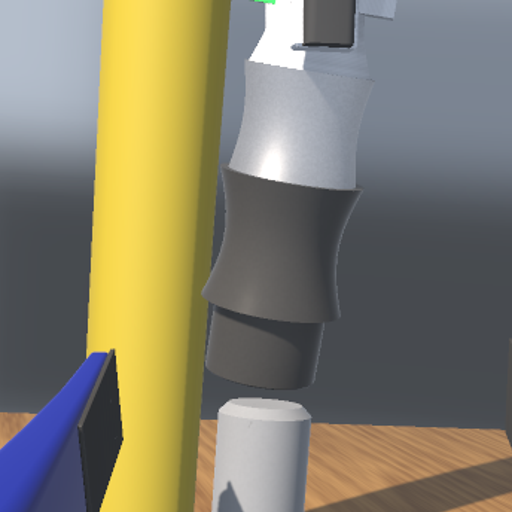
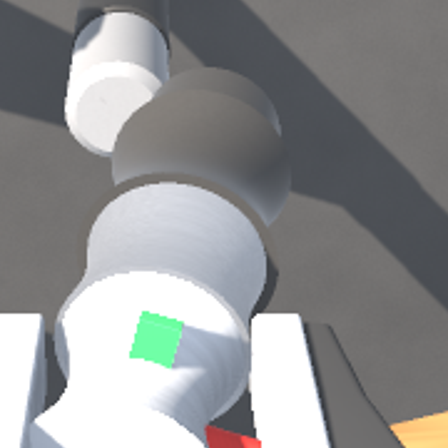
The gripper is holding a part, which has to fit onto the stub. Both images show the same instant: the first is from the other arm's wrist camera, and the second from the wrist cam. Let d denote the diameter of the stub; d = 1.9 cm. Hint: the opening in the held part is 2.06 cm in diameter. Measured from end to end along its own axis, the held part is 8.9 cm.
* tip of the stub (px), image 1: (265, 403)
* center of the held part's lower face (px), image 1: (259, 373)
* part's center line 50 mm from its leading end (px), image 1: (298, 140)
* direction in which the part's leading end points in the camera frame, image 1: [-0.16, 0.94, 0.30]
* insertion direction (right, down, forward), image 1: [-0.07, 0.99, 0.14]
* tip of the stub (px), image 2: (117, 114)
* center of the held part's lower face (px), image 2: (212, 128)
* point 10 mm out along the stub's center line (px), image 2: (116, 137)
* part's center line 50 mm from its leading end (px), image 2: (168, 290)
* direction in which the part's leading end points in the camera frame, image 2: [0.17, -0.44, 0.88]
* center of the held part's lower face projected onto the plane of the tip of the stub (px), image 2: (210, 118)
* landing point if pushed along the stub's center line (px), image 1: (258, 392)
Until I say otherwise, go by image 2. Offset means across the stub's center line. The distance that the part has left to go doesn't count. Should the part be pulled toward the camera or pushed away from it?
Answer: pulled
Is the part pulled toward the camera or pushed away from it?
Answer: pushed
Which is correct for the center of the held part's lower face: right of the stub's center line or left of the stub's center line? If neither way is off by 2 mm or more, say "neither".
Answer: right
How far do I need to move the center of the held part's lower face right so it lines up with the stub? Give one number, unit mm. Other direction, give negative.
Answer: -16.8
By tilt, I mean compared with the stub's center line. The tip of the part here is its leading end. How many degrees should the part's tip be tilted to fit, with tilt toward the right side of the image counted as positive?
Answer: -10°
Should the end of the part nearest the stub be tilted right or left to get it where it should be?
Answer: left
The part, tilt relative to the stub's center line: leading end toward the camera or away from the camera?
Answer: toward
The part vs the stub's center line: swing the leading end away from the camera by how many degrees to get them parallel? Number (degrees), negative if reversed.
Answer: 3
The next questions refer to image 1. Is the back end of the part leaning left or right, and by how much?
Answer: Right, 5°
